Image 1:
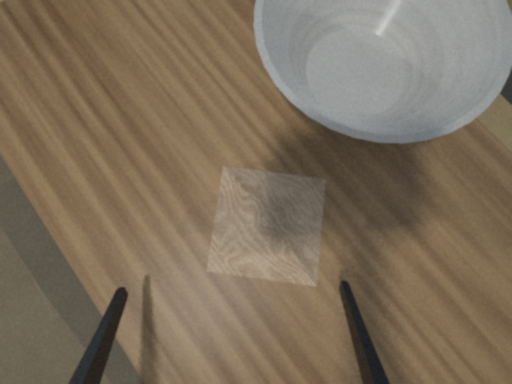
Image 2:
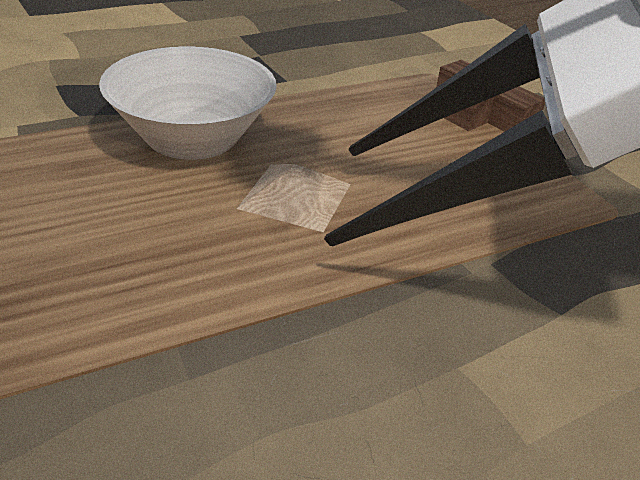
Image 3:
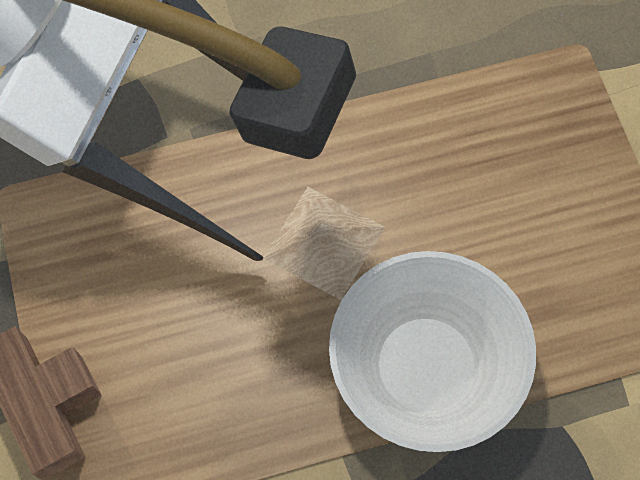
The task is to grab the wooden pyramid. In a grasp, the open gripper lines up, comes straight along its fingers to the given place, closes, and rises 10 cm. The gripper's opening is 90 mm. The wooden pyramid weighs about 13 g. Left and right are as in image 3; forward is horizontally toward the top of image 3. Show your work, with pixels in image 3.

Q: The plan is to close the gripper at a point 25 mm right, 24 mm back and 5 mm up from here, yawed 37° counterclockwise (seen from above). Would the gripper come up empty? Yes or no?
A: Open fingertips: (309, 159) and (353, 296)
Their height above the table: 24 mm
Way in: clear.
Between the pads: nothing. They close 2 mm to the side of it.
Answer: Yes
